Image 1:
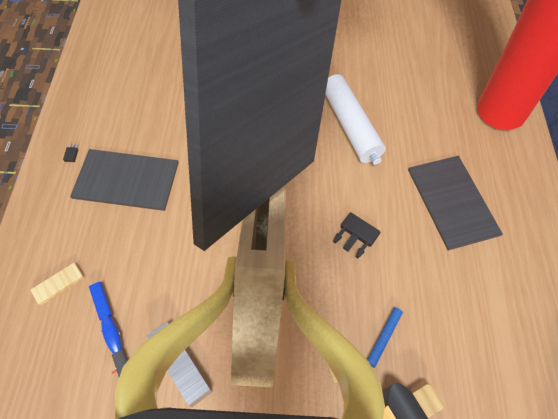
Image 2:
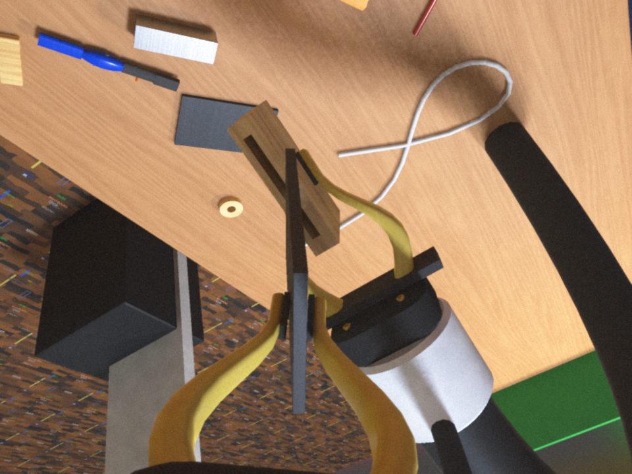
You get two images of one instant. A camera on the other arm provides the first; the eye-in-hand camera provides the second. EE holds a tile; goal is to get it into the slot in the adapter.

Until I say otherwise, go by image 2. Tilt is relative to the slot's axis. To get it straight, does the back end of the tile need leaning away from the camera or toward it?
Toward the camera
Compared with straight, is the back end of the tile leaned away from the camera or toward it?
Away from the camera
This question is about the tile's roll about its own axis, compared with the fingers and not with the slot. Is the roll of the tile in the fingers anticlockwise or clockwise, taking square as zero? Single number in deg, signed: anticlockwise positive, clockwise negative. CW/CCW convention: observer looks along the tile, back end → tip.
3.9
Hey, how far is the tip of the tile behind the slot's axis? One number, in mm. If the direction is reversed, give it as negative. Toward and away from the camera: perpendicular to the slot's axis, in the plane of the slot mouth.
6
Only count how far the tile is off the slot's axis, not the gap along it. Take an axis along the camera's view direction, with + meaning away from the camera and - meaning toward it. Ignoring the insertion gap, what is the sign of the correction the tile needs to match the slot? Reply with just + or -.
-
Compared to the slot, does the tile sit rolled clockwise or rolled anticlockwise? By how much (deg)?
clockwise, 34.5°
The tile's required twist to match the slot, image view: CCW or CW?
CCW
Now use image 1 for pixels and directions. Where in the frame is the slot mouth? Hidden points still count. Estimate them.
(263, 200)
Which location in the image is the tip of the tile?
(260, 198)
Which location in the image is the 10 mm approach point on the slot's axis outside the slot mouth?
(264, 176)
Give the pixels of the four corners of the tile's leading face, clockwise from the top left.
(193, 244), (304, 157), (313, 161), (204, 251)
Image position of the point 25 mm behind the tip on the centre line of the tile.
(265, 137)
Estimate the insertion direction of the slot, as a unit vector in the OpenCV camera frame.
[-0.08, 0.85, 0.52]
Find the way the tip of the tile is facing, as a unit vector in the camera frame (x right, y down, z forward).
[-0.08, 0.73, 0.68]
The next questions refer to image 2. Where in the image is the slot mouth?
(283, 188)
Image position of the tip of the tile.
(290, 206)
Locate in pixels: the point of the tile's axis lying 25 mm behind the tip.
(291, 232)
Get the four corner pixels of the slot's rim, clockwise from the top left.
(243, 139), (251, 134), (320, 234), (312, 239)
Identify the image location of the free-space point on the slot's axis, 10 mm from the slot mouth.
(280, 194)
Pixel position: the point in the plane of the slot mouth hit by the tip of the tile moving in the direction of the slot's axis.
(291, 203)
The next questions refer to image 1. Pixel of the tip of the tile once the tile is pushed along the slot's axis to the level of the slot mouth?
(259, 212)
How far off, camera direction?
8 mm too close to the camera.
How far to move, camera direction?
8 mm away from the camera.
